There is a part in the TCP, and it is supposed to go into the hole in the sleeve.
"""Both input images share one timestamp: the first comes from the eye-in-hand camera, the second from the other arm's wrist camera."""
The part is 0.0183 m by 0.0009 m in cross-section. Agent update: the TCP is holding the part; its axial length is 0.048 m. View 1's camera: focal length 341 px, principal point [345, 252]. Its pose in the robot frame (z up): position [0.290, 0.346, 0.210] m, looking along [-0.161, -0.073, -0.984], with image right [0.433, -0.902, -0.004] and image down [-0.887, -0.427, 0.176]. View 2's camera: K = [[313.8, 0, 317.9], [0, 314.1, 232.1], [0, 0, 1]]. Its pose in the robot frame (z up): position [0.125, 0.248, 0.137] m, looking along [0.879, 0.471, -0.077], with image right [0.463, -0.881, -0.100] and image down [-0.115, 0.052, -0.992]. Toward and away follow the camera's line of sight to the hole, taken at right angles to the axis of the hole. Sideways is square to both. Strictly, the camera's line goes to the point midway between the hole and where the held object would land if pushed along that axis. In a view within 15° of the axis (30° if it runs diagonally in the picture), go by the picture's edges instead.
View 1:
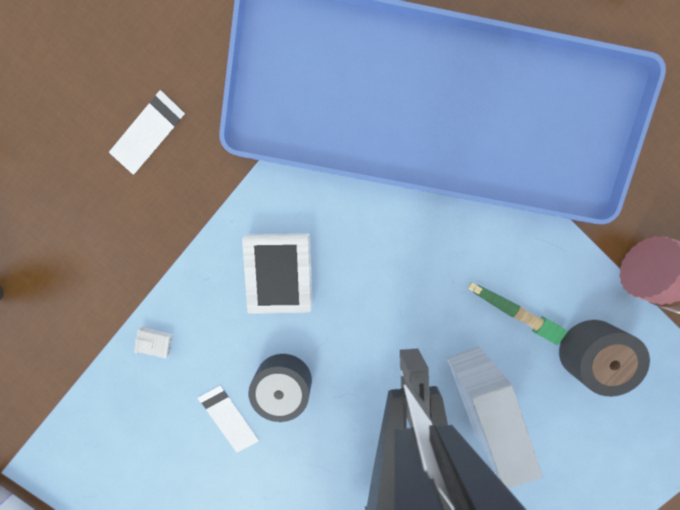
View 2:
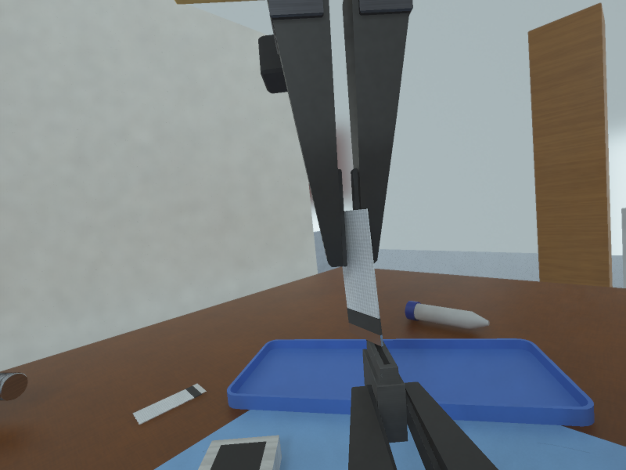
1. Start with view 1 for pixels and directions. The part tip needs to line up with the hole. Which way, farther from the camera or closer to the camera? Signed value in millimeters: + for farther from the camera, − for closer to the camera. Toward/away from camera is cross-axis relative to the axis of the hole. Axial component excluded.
9.2

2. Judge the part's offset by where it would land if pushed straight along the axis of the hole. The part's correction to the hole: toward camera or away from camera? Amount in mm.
Away from camera, 9.2 mm.

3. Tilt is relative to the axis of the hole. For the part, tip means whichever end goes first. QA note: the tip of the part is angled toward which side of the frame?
Right

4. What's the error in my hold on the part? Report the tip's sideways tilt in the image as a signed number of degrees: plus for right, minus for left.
3°

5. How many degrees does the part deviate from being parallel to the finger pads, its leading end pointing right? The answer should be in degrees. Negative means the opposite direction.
3

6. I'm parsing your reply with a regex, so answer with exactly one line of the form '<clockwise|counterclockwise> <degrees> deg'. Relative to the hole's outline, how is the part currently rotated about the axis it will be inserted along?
counterclockwise 30 deg

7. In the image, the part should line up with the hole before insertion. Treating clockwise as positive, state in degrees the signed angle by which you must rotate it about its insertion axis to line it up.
+30°

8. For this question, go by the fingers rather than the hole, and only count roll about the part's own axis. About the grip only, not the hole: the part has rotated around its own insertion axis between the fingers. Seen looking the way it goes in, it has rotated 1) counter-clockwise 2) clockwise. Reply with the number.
1

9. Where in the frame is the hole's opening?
[422, 405]

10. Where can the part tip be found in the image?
[413, 388]

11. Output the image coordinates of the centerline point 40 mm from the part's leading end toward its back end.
[436, 470]

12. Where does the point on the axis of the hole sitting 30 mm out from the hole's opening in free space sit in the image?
[446, 464]

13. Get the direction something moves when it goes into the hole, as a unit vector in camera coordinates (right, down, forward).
[-0.03, -0.17, 0.98]

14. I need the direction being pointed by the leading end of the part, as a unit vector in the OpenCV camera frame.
[0.03, -0.18, 0.98]

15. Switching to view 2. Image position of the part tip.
[365, 338]

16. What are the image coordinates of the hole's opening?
[380, 350]

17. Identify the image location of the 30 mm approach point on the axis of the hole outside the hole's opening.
[376, 265]

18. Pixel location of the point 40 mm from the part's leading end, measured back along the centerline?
[353, 233]

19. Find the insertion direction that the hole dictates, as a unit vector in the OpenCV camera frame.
[0.07, 1.00, 0.07]

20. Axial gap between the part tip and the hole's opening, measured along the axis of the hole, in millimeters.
1.0 mm

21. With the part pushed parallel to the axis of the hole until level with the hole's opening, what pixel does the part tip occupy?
[365, 341]

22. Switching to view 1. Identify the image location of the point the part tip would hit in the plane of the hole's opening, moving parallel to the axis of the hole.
[412, 387]

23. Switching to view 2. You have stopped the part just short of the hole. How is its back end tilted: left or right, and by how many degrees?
Left, 3°

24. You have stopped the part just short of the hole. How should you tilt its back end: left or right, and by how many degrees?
Right, 3°
